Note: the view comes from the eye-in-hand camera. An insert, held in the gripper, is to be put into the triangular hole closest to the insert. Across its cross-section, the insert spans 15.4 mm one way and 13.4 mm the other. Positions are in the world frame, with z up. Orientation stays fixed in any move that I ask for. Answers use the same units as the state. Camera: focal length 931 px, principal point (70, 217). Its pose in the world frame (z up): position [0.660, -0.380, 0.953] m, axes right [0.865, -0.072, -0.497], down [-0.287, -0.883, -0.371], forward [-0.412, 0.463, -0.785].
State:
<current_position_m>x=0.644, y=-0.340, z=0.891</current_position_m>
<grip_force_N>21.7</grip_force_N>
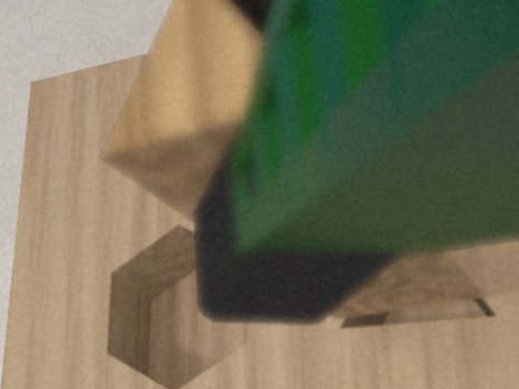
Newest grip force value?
21.7 N
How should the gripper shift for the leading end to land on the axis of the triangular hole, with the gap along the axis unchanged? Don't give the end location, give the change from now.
x=0.000, y=0.000, z=0.000
